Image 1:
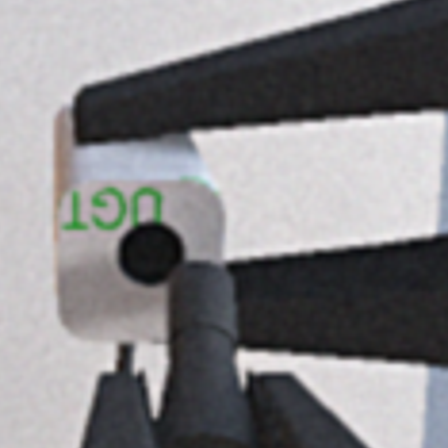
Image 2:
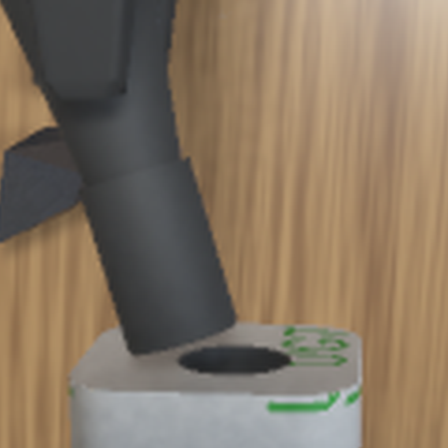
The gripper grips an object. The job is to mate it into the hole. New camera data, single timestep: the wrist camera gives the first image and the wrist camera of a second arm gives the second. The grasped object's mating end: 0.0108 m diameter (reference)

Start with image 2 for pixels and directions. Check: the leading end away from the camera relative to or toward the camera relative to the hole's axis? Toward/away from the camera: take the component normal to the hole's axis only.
Toward
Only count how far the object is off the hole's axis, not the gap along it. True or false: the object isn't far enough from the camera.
True
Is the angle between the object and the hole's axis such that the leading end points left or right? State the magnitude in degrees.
Right, 16 degrees
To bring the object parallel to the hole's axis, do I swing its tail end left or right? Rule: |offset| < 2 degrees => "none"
Right
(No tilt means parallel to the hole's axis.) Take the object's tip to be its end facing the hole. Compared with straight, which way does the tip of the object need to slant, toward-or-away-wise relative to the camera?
Away from the camera
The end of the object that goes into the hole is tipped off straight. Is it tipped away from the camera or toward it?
toward
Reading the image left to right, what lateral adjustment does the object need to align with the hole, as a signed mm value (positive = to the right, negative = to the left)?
+4.9 mm
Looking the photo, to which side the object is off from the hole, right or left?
Left
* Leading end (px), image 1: x=199, y=285
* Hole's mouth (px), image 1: x=151, y=254
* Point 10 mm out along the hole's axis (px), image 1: x=156, y=275
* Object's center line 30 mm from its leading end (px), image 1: x=203, y=413
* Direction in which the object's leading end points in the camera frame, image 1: [0.11, -0.52, 0.85]
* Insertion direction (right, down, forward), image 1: [0.02, -0.26, 0.97]
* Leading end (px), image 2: x=183, y=338
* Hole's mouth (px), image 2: x=234, y=359
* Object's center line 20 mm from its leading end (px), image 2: x=122, y=136
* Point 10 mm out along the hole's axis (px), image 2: x=233, y=262
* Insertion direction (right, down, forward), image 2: [0.01, 0.91, 0.40]
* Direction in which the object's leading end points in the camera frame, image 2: [0.28, 0.92, 0.28]
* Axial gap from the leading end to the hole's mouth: 4.0 mm
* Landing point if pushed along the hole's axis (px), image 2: x=184, y=379
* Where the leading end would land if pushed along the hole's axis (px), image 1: x=196, y=276
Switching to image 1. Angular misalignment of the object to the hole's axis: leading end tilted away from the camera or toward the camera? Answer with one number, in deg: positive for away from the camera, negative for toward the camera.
-15
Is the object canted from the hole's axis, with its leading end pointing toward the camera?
Yes
